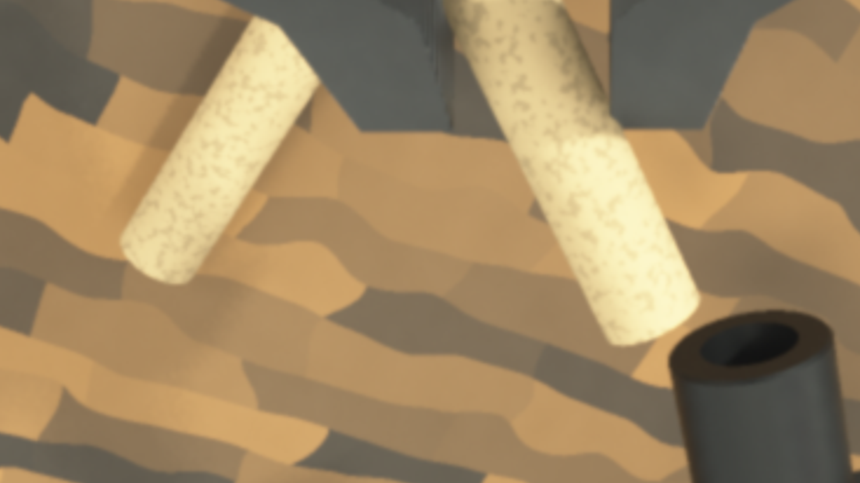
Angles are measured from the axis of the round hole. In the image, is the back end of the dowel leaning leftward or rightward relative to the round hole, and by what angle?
Leftward, 13°

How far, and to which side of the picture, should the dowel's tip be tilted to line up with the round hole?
13° to the left

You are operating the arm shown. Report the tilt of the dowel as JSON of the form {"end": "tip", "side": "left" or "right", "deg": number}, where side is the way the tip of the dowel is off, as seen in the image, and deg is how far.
{"end": "tip", "side": "right", "deg": 13}

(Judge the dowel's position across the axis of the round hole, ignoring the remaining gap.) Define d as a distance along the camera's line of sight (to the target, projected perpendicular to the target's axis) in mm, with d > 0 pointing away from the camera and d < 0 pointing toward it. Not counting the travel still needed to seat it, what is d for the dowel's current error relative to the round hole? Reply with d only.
-5

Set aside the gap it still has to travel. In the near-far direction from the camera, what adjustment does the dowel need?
Move it farther from the camera.

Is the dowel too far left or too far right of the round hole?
left

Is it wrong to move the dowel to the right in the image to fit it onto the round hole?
No
